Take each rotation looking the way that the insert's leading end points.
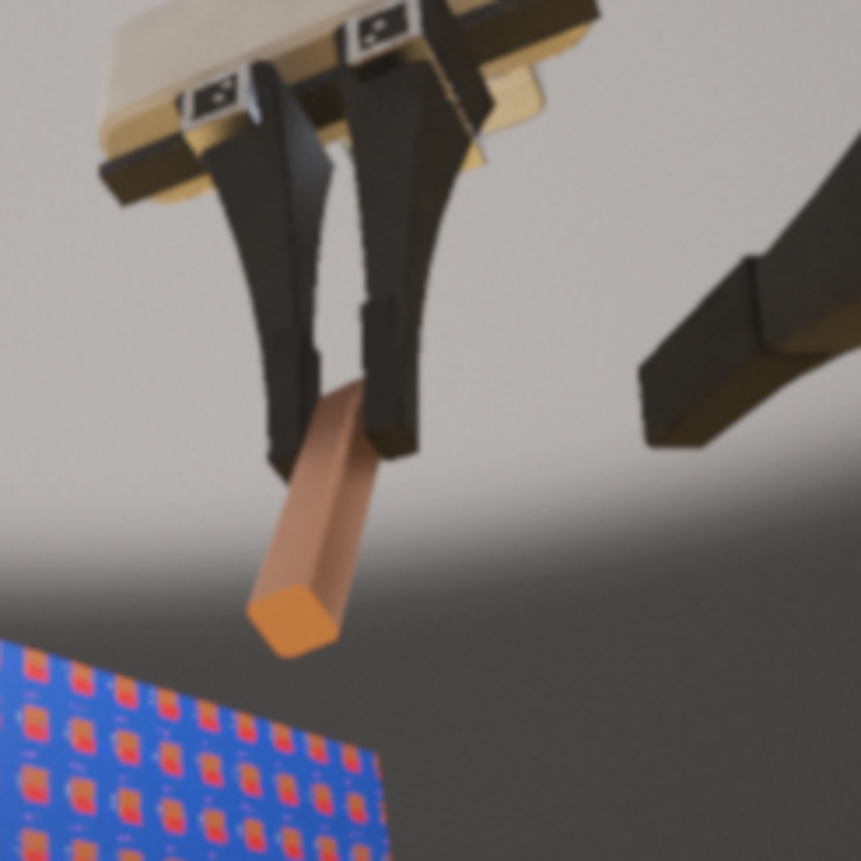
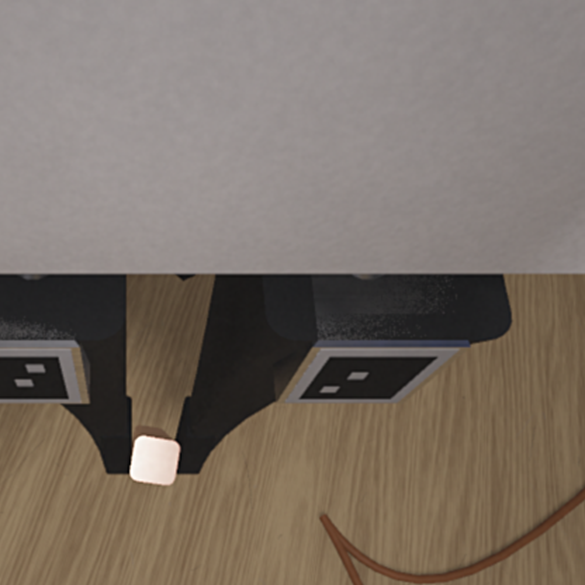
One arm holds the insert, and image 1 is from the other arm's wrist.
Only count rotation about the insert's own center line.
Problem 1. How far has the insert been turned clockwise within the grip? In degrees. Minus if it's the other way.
+9
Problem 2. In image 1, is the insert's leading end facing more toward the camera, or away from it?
toward
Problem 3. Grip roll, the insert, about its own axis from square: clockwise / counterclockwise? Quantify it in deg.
clockwise, 9°
